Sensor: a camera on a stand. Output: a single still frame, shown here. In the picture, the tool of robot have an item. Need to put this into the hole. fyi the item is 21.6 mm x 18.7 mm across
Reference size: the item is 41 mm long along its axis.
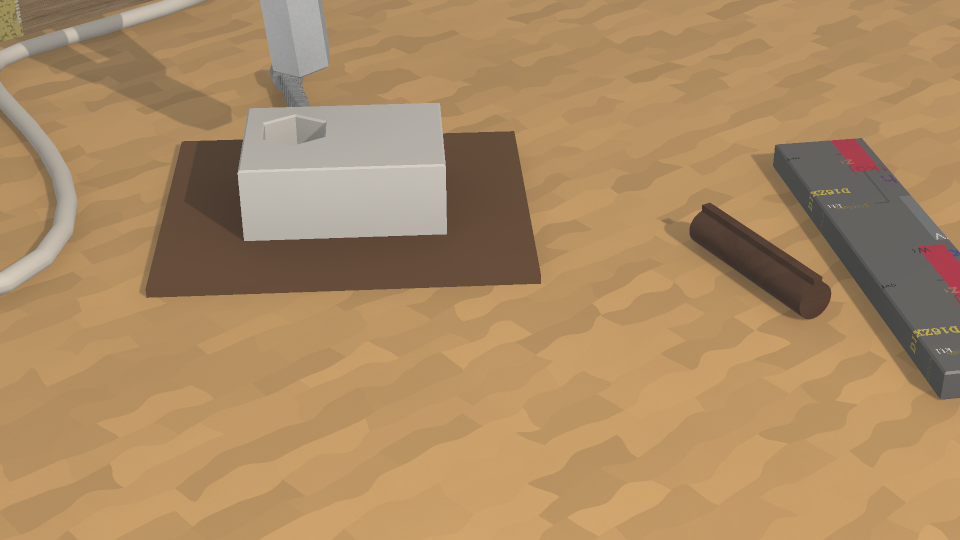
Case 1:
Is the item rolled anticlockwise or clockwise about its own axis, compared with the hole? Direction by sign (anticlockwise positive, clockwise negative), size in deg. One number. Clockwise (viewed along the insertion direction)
-2

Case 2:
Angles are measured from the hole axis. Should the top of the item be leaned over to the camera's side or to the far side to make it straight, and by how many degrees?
To the far side, 10 degrees.

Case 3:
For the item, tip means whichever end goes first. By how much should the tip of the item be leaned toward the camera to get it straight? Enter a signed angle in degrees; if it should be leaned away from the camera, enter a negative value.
10°

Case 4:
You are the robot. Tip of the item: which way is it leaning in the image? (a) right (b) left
a

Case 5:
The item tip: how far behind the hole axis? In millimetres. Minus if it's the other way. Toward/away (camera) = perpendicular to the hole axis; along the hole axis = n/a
18.2

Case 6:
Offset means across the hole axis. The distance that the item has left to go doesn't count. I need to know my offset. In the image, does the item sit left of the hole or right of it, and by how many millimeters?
Right of it, 4.4 mm

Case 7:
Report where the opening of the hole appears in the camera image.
x=293, y=129

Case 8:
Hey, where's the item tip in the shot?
x=302, y=62

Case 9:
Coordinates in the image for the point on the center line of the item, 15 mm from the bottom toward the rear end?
x=295, y=24

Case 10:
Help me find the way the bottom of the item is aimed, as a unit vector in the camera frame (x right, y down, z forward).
[0.07, 0.75, 0.65]

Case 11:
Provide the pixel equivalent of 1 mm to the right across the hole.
3.0

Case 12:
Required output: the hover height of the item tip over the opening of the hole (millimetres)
16.3

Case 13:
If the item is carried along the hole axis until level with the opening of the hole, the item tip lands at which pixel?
x=305, y=106

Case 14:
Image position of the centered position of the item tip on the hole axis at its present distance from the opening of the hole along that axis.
x=290, y=84

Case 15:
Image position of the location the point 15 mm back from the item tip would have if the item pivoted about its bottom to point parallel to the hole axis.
x=299, y=20
